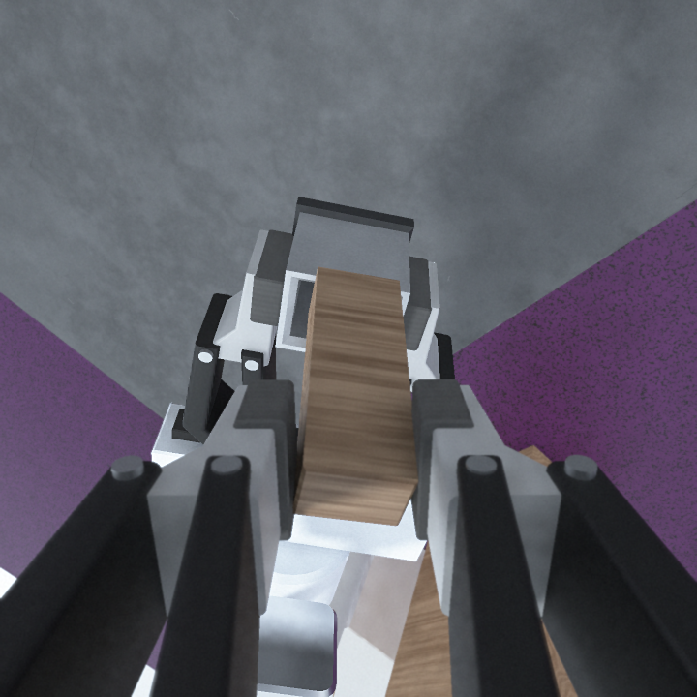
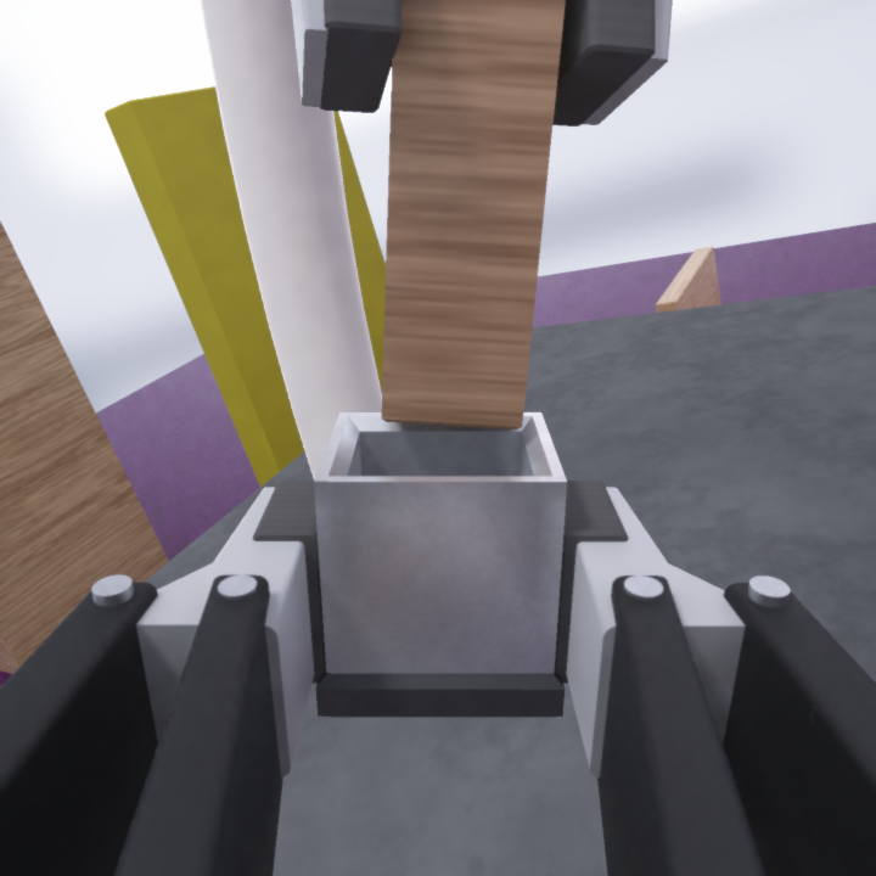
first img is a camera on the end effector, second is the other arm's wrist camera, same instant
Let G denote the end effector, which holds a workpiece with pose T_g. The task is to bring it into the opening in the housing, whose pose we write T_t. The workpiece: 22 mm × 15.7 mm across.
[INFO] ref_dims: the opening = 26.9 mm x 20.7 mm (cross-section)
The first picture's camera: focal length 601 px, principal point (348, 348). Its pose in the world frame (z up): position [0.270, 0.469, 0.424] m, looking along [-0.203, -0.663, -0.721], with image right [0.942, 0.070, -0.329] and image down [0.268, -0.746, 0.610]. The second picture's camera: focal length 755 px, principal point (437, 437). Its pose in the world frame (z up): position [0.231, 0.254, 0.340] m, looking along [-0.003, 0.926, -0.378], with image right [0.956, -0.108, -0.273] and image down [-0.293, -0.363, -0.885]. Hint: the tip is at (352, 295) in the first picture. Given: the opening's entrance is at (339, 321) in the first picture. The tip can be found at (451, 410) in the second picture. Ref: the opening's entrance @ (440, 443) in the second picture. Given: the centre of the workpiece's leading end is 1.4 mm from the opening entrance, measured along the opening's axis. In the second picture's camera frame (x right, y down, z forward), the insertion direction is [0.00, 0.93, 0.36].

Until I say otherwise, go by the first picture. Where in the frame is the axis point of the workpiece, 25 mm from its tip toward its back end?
(353, 357)
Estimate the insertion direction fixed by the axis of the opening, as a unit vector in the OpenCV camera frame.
[0.06, -0.66, 0.75]
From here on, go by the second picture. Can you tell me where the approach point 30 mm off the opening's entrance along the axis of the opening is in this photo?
(440, 241)
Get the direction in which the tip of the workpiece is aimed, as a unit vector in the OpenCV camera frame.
[-0.05, 0.93, 0.36]
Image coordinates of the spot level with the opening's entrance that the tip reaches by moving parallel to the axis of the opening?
(451, 418)
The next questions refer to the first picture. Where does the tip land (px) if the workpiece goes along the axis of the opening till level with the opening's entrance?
(353, 292)
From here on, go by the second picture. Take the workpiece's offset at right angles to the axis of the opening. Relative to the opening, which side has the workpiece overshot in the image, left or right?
Right
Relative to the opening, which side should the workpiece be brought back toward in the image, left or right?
Left
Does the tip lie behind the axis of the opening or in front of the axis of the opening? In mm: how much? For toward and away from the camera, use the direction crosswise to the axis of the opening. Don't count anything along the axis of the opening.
10.9 mm behind
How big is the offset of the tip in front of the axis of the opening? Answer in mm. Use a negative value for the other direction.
-10.9
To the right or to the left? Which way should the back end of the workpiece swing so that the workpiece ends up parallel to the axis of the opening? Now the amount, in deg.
3 degrees left
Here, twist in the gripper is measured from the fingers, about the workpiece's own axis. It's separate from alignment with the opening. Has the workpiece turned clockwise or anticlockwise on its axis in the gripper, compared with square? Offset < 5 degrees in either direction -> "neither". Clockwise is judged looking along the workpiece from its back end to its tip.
Clockwise
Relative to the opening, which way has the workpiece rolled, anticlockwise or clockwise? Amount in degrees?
1 degree clockwise
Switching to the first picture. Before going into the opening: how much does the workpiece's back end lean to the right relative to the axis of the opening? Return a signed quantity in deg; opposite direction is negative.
3
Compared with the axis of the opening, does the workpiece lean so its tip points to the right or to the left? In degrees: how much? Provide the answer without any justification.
3 degrees left
